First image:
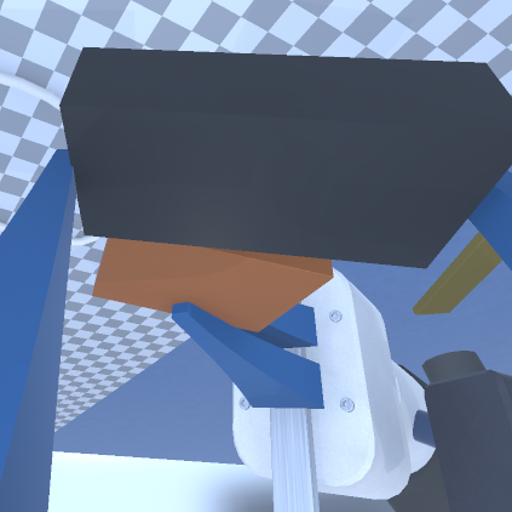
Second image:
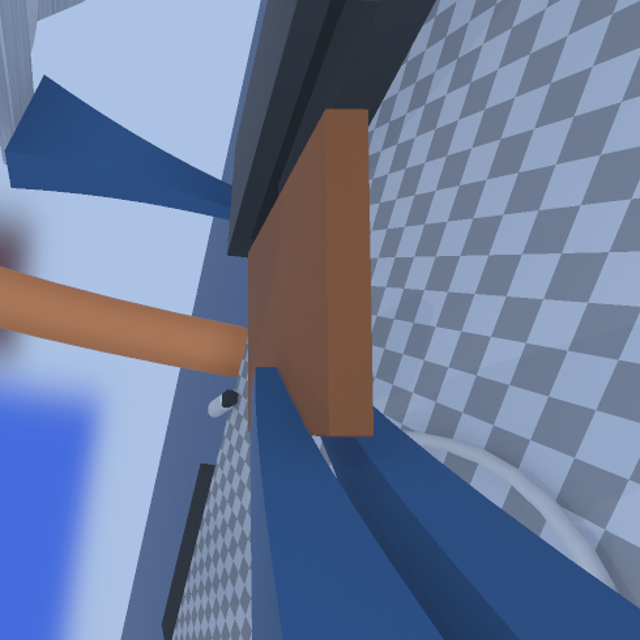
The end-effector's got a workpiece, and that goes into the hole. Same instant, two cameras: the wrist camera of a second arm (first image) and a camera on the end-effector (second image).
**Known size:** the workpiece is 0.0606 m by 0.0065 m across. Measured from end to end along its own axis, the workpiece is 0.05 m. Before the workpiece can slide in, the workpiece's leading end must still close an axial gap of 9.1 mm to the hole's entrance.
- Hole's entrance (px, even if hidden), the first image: (242, 222)
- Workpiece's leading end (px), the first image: (224, 241)
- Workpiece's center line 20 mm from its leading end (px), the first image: (201, 271)
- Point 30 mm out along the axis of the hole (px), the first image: (227, 283)
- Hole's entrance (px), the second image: (295, 156)
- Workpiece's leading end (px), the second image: (290, 201)
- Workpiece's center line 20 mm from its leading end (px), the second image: (290, 293)
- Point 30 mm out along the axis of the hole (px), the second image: (291, 279)
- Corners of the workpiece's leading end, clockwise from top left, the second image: (325, 108), (368, 108), (271, 253), (247, 252)
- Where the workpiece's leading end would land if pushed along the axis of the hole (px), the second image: (291, 167)
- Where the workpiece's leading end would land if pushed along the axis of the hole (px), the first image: (228, 220)
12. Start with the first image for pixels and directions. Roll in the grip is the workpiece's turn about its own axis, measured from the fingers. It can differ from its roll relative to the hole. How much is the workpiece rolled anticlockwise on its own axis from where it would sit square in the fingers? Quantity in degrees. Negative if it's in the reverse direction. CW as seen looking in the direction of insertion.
1
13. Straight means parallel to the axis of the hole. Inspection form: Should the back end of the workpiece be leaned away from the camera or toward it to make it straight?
The back end should be leaned 3° toward the camera.
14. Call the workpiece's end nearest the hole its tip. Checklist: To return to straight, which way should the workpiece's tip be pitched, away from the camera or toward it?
The tip should be pitched 3° away from the camera.
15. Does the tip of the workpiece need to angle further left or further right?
Further left
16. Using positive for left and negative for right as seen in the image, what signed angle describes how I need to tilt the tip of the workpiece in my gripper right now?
14°
